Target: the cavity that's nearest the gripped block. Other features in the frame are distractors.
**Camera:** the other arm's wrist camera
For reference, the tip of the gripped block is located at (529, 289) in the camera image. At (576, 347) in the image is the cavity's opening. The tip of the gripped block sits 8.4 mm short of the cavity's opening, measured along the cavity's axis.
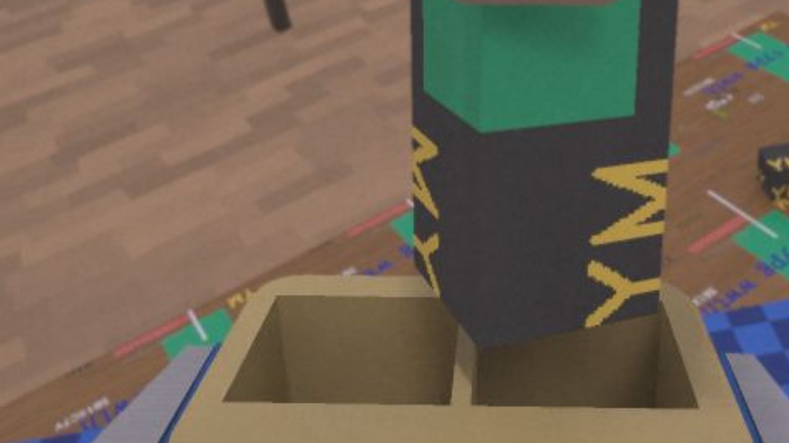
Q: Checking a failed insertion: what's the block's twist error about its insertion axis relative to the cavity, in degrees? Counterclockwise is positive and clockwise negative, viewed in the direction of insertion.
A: 24°
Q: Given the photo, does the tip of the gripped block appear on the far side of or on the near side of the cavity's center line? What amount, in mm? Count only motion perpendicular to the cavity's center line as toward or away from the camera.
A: Near side, 1 mm
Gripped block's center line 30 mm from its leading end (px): (535, 62)
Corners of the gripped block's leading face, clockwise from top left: (414, 267), (569, 241), (658, 314), (479, 352)
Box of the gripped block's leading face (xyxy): [414, 241, 658, 352]
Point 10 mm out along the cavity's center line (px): (579, 278)
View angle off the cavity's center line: 60 degrees
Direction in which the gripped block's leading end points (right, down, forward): [-0.01, 0.96, 0.27]
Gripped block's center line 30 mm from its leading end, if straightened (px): (535, 62)
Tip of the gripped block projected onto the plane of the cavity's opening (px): (528, 347)
